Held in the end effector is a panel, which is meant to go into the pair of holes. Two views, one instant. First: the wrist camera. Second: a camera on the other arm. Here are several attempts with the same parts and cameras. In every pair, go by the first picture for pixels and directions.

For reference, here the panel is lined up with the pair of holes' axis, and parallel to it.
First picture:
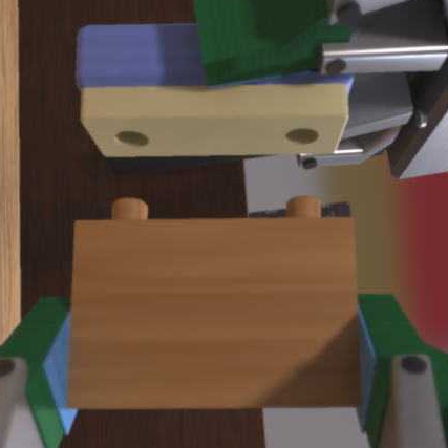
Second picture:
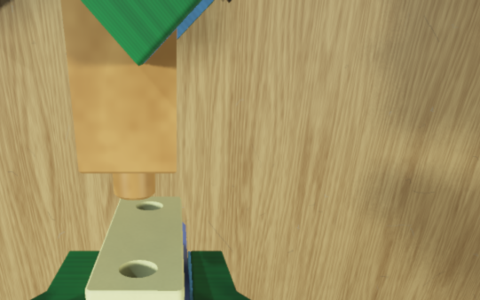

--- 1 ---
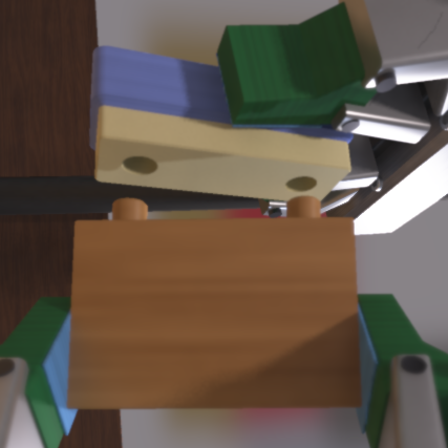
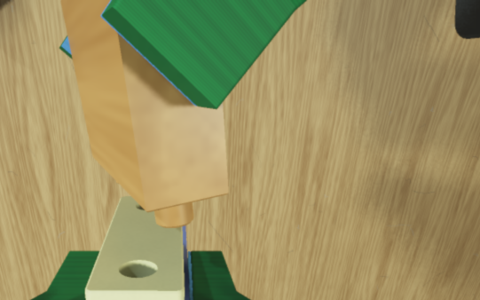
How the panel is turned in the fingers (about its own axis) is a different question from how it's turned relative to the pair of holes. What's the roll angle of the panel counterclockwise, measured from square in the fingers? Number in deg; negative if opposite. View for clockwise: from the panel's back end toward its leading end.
0
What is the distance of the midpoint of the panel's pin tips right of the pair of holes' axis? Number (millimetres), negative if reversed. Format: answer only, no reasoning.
-2.4
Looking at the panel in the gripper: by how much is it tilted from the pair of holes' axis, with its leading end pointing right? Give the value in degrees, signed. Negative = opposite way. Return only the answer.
3
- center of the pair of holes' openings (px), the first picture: [224, 175]
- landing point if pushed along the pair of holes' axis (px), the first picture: [215, 172]
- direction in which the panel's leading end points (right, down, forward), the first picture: [-0.01, -0.99, 0.15]

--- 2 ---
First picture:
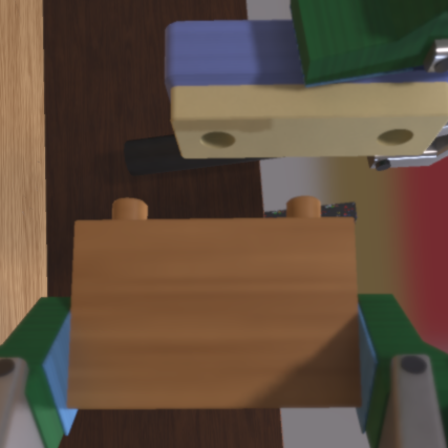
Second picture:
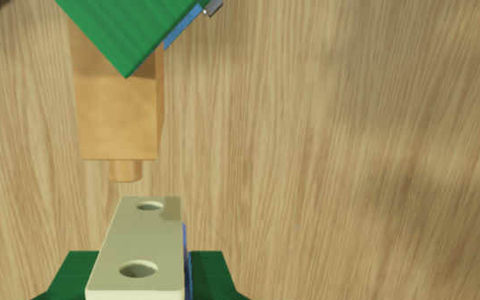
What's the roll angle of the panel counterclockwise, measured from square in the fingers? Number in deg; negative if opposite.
0
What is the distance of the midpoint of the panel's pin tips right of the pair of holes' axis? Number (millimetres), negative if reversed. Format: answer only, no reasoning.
-21.7
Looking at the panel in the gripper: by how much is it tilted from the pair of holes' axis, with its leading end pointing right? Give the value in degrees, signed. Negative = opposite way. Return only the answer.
0
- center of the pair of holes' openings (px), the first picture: [306, 139]
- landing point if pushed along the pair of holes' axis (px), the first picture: [216, 148]
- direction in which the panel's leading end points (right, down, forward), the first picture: [-0.01, -0.99, 0.15]

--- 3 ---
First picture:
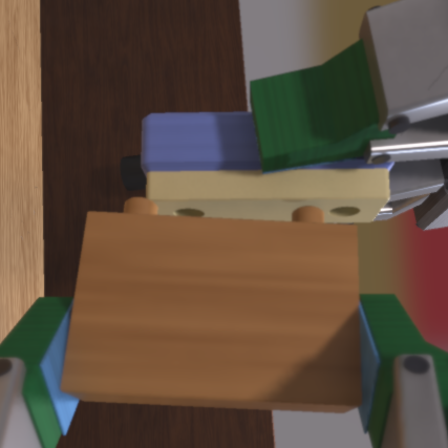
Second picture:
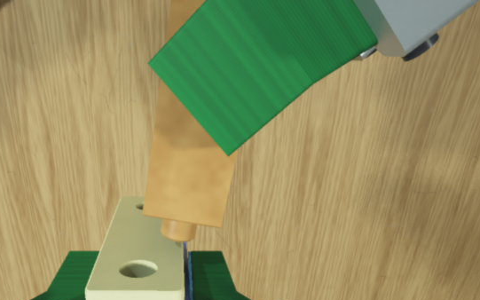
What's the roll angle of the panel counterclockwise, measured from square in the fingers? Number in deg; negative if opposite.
-2
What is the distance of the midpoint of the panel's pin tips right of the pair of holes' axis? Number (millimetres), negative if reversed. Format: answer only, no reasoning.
-10.9
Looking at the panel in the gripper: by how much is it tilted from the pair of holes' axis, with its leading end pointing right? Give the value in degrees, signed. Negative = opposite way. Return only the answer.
3
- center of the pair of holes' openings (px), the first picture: [266, 212]
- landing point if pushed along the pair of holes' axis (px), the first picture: [224, 201]
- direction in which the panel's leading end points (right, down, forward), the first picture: [0.05, -0.95, 0.30]
